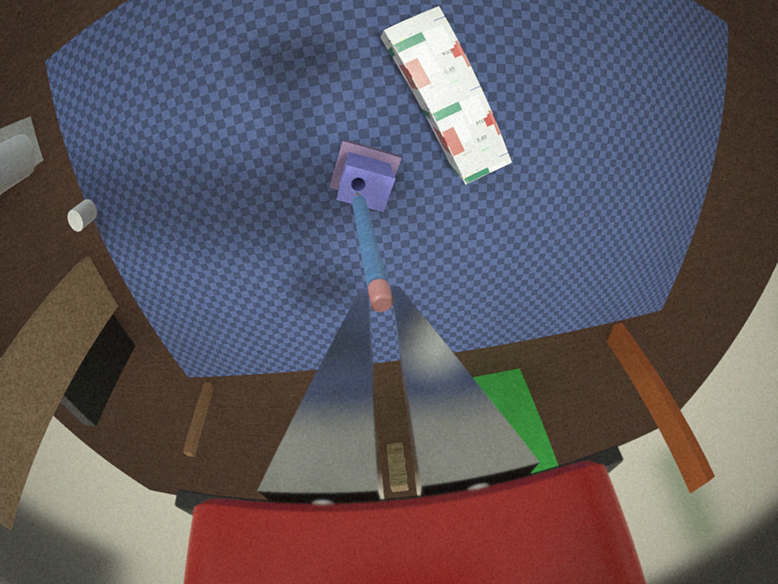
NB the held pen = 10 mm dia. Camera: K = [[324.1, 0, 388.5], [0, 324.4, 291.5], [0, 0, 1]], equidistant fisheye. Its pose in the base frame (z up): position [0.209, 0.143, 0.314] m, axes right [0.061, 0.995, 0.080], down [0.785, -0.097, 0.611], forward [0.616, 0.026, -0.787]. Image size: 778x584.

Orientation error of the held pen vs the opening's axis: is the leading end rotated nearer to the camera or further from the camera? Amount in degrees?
nearer, 1 deg
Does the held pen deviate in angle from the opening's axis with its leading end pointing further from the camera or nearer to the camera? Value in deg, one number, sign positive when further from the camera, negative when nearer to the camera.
-1
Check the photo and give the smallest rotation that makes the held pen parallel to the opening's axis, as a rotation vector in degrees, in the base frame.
[5, -2, 0]
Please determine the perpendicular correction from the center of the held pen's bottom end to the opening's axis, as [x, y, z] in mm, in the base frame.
[0.2, 0.9, 0.0]
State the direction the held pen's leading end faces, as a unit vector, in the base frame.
[-0.04, -0.08, -1.00]
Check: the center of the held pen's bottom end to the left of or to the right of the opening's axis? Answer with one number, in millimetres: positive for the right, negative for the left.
-0.9
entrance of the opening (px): [358, 184]
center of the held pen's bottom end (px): [357, 192]
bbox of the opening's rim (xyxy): [351, 177, 365, 191]
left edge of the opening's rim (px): [351, 184]
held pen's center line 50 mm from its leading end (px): [363, 221]
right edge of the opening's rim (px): [365, 184]
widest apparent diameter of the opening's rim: 15 px
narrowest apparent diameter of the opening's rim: 13 px
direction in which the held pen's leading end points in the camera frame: [-0.17, -0.63, 0.76]
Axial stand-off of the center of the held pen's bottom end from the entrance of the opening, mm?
Can't tell exactly at this size: about 9 to 37 mm. A closer look would help.
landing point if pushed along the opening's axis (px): [357, 184]
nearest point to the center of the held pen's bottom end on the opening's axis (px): [358, 192]
